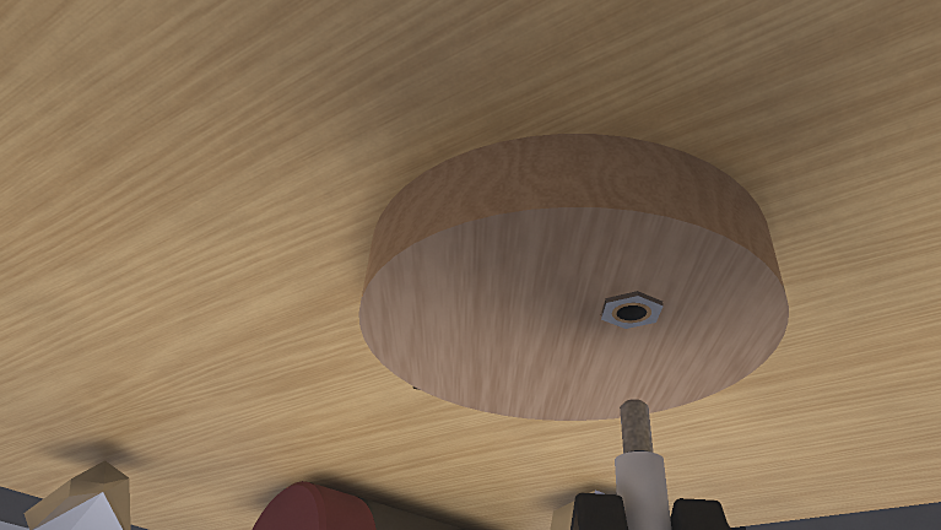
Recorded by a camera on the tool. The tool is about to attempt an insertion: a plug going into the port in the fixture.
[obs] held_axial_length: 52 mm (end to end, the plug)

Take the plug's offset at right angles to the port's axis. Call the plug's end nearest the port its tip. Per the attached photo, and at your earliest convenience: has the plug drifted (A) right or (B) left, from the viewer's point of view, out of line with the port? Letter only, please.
B
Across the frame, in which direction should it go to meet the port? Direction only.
right
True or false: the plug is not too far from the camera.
False
